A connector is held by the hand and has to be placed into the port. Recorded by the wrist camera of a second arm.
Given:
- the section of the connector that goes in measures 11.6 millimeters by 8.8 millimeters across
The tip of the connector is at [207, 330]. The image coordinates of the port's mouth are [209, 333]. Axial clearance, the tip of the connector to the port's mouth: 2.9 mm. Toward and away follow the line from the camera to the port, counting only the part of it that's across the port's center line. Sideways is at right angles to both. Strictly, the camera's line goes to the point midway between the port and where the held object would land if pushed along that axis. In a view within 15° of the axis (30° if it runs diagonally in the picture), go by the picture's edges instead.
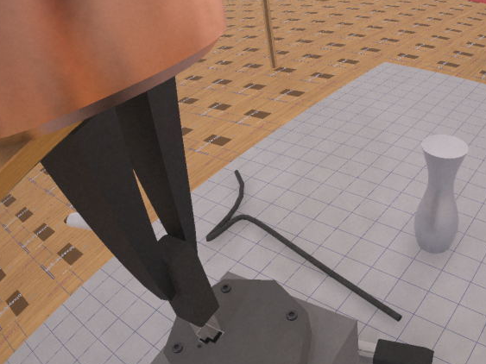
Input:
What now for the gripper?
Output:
It's lined up and straight, so guide it straight in.
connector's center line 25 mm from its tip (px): [190, 296]
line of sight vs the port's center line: 40 deg
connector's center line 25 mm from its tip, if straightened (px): [191, 296]
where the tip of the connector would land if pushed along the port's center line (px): [209, 333]
